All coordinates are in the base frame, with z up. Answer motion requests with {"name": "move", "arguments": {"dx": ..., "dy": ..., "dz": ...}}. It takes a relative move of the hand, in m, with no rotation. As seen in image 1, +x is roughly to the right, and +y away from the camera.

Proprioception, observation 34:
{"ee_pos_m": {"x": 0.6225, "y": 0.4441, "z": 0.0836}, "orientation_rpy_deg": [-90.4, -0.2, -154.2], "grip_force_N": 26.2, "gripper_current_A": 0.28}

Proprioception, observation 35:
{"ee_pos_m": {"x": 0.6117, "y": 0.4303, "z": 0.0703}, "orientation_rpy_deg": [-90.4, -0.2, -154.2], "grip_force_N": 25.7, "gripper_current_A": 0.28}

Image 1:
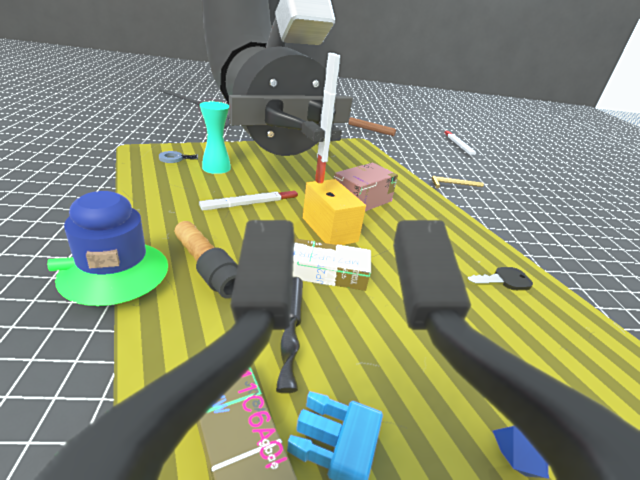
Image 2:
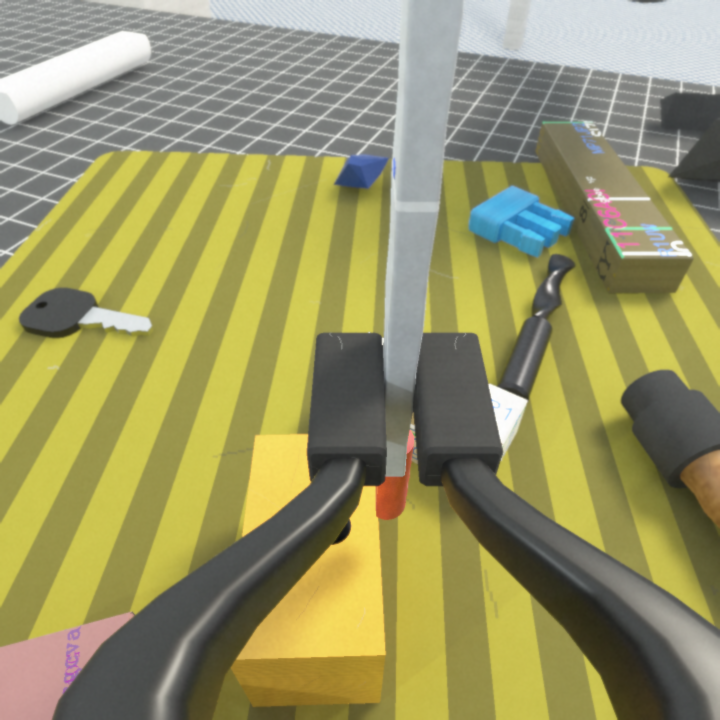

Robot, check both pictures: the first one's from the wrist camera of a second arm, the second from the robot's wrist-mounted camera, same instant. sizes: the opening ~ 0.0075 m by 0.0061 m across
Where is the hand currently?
{"x": 0.6117, "y": 0.4303, "z": 0.0703}
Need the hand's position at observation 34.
{"x": 0.6225, "y": 0.4441, "z": 0.0836}
